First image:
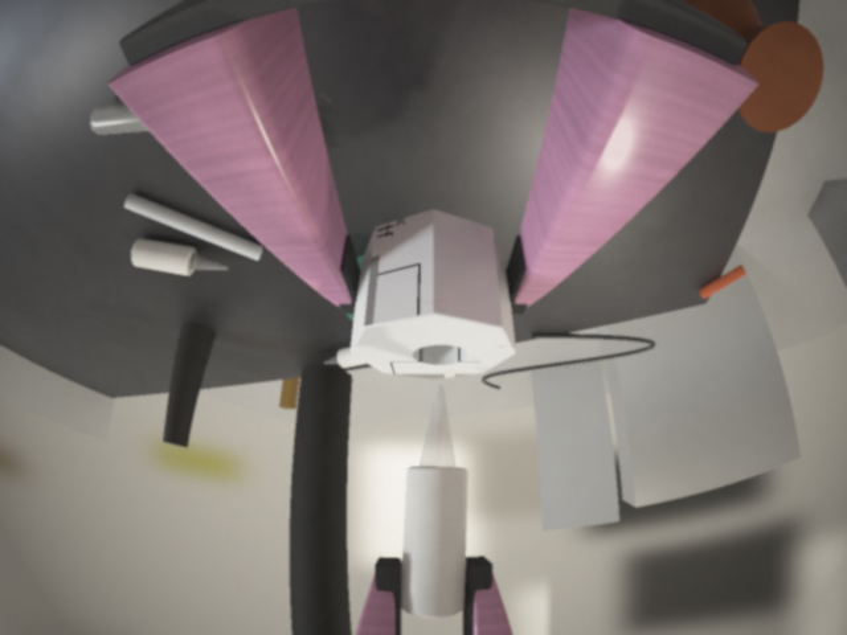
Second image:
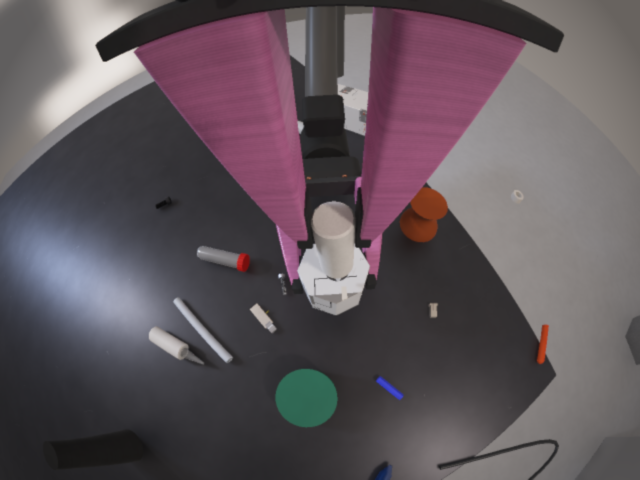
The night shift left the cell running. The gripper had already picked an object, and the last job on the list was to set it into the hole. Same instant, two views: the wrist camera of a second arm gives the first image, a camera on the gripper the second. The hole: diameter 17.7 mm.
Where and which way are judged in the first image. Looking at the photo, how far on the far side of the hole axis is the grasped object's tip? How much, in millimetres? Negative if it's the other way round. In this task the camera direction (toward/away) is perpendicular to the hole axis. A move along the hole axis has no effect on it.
10.3

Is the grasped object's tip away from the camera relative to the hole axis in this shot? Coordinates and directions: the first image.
yes

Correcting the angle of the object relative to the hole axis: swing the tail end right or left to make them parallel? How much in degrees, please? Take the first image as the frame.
right, 2 deg

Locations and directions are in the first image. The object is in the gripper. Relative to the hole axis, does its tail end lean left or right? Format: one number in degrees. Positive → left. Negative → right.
2
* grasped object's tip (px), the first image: (440, 385)
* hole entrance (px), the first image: (440, 355)
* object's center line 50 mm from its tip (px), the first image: (434, 536)
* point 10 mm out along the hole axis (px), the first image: (440, 385)
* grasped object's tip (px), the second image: (338, 279)
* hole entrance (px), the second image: (336, 269)
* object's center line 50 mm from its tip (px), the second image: (335, 245)
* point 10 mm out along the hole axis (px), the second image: (336, 264)
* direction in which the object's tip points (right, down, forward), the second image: [0.07, 0.49, 0.87]
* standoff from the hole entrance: 6.9 mm
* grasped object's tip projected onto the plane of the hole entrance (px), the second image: (338, 283)
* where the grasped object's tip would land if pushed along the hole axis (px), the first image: (440, 366)
